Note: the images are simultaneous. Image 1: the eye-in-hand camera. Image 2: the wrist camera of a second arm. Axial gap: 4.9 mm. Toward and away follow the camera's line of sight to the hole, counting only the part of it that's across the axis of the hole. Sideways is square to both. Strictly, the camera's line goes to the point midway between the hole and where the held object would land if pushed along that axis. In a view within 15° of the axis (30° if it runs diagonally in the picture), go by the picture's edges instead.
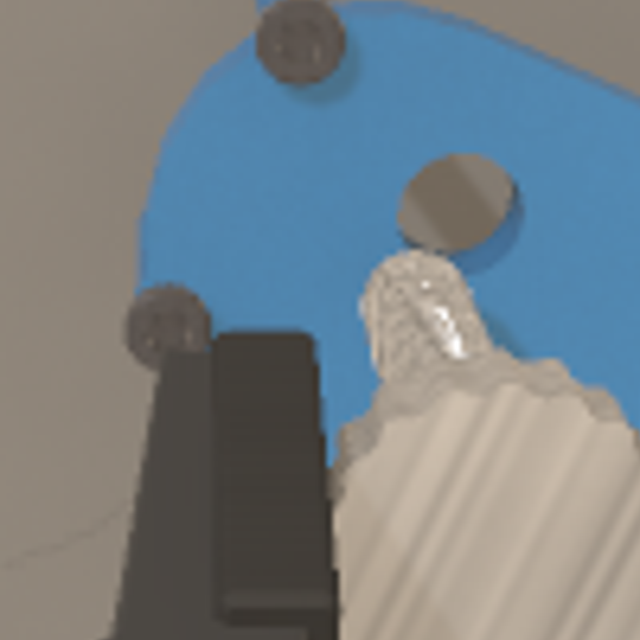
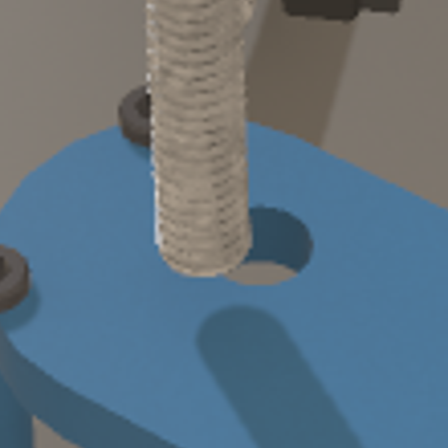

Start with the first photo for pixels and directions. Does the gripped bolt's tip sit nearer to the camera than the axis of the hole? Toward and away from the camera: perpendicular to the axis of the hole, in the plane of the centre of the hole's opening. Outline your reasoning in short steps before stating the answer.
The first photo: tip at (415, 301), hole at (461, 215)
The second photo: tip at (204, 246), hole at (259, 245)
Let g be the gap along the axis, d the offset away from the first photo's camera, and s the offset to the right in the first photo
s ≈ -5.5 mm
In the first photo it looks 4.2 mm out along the axis: 0.26 g + 0.96 d + 0.06 s = 4.2
In the second photo it looks 0.0 mm out along the axis: 0.68 g - 0.72 d + 0.16 s = 0.0
Solving: g = 4.9 mm, d = 3.4 mm
Final answer: No
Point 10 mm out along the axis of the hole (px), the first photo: (477, 248)
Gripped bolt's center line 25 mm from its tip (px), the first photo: (448, 402)
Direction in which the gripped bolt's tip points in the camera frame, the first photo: [0.00, -0.26, 0.96]
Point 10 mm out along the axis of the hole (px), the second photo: (258, 165)
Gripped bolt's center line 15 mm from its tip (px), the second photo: (198, 119)
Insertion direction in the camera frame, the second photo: [0.00, 0.76, 0.65]
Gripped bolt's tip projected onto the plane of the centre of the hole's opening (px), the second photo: (205, 284)
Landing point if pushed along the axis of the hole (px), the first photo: (408, 283)
